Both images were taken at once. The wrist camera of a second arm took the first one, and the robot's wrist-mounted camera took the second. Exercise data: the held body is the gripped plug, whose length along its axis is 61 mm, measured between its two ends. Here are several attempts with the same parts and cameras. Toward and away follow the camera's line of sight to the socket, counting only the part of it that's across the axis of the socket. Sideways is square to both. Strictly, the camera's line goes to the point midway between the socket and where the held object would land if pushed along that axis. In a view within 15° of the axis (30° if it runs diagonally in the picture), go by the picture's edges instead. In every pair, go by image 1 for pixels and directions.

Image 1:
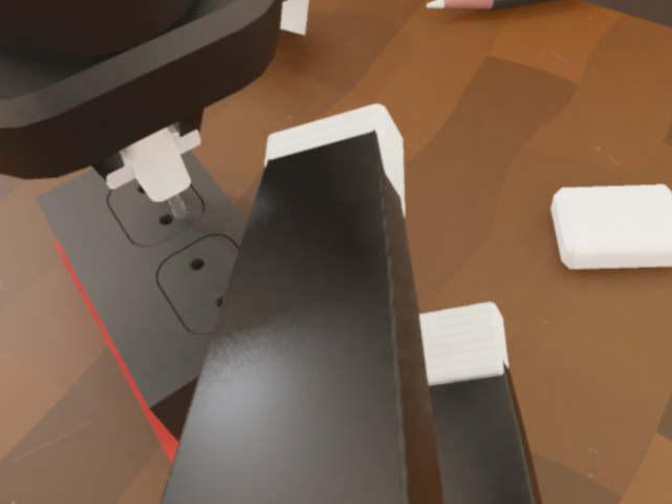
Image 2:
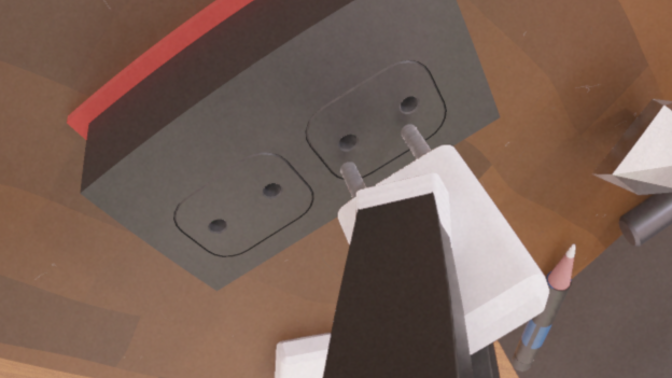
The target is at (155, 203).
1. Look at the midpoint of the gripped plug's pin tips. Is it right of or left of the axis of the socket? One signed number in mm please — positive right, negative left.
5.3
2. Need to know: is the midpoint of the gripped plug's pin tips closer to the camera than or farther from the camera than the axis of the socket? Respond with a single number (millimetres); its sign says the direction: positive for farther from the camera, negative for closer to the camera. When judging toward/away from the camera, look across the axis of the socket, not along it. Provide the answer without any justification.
-3.3
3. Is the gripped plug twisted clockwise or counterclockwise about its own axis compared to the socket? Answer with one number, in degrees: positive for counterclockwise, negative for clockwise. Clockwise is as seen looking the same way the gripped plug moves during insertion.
0
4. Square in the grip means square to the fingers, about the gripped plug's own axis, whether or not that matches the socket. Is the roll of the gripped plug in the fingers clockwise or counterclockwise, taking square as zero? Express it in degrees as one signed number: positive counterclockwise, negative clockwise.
0
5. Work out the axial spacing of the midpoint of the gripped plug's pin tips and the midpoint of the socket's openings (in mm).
2.5 mm

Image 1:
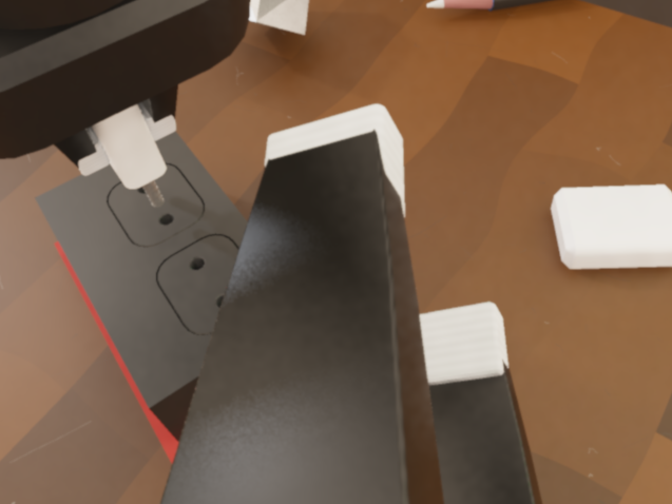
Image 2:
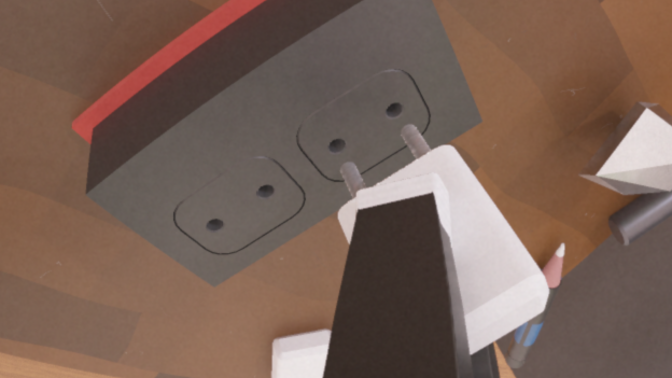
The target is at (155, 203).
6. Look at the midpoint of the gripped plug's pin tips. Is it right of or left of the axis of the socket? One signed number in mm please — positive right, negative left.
0.0
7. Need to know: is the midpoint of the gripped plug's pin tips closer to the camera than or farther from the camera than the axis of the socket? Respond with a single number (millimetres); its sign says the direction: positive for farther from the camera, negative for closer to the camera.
0.0
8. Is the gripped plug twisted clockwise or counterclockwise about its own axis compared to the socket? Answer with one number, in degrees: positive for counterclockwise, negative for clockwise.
0
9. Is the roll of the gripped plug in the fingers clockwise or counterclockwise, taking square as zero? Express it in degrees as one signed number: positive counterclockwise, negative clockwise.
0
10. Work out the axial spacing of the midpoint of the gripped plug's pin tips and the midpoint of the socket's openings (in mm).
9.2 mm

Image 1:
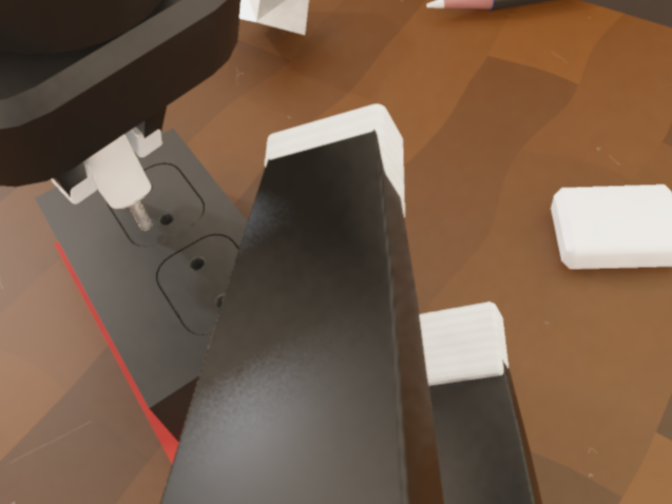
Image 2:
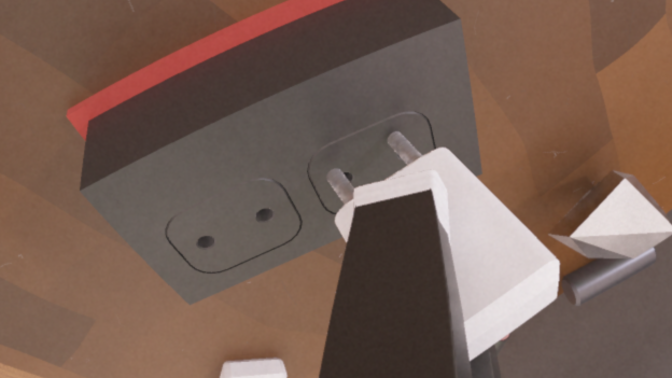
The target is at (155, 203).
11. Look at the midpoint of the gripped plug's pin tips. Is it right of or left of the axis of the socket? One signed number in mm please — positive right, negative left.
-7.5
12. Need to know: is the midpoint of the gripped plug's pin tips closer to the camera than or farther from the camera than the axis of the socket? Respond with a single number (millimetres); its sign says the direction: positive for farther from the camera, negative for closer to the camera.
-2.9
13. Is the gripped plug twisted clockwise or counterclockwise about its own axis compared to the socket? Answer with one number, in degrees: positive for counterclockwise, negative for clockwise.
2
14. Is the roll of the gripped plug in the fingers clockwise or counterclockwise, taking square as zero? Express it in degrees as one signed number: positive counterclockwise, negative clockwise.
-9
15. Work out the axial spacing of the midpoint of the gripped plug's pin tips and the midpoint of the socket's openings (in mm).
2.2 mm

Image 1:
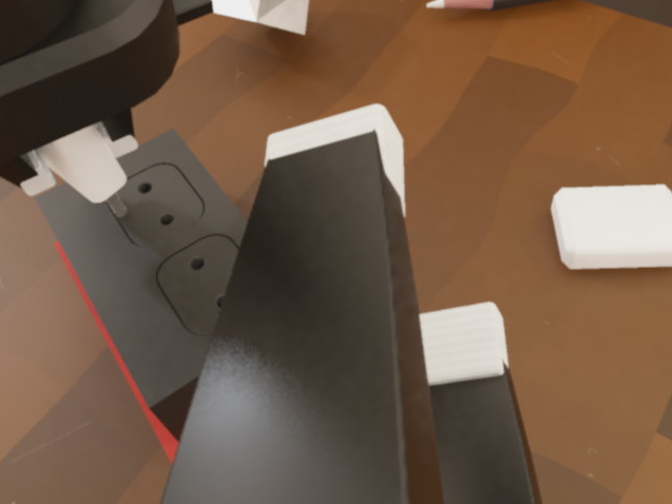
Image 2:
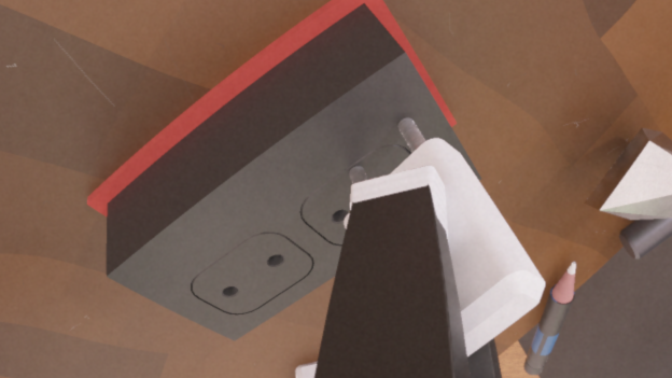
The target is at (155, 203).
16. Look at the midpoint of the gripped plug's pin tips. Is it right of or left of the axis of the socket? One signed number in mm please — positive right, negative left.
-14.8
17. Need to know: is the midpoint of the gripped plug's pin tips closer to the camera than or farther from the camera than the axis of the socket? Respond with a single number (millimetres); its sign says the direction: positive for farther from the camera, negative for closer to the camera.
11.7
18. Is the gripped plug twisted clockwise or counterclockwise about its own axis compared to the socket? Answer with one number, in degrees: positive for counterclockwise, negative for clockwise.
14
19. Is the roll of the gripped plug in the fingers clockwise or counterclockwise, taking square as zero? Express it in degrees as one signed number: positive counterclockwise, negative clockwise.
18
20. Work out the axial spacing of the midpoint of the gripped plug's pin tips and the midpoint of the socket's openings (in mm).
0.4 mm

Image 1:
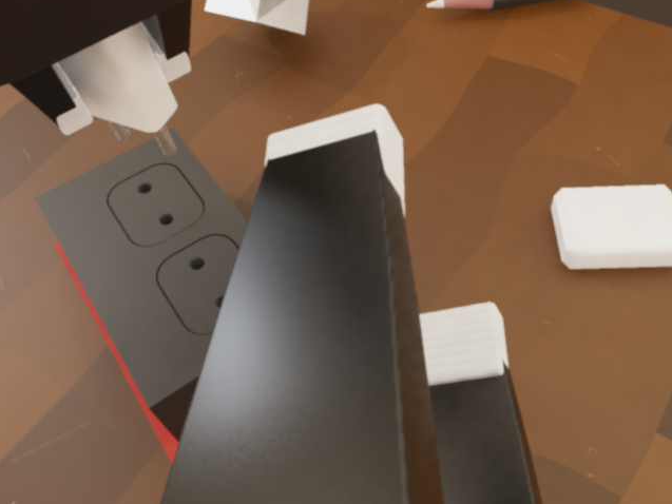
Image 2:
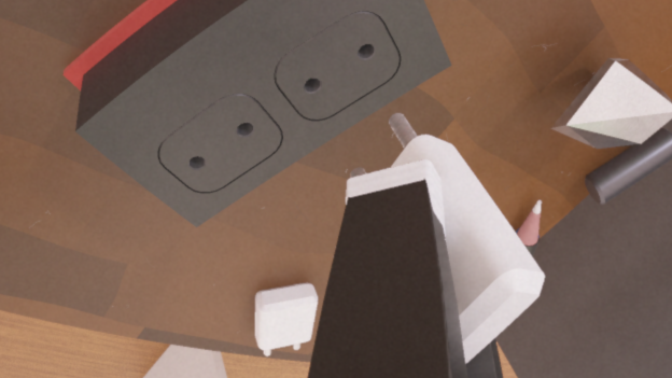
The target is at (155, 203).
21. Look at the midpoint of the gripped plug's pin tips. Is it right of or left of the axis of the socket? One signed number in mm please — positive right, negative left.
6.5
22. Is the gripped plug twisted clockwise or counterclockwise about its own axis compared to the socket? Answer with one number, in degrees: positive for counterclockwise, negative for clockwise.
29
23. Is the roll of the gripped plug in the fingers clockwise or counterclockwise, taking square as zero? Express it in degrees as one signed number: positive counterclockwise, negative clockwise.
29
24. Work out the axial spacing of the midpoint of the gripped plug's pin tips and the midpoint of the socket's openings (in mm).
29.4 mm

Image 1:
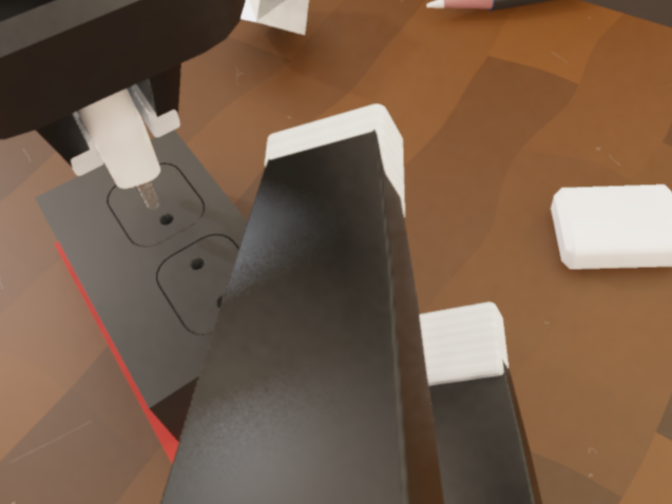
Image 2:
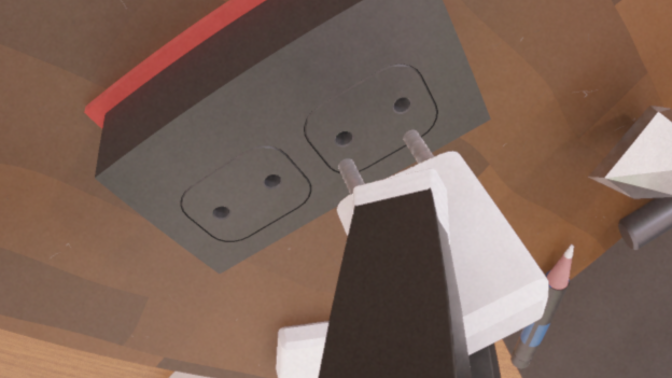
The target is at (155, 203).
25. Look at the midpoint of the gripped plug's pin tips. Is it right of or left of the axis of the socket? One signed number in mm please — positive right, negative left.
0.2
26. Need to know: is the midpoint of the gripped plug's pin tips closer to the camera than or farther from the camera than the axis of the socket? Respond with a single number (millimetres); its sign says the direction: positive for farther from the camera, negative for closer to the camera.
-2.1
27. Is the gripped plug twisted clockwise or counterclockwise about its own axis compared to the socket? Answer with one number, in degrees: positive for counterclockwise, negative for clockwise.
-11
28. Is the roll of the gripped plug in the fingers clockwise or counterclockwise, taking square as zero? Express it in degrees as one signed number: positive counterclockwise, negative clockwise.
-11
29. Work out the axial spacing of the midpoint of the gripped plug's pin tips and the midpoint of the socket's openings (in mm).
10.7 mm
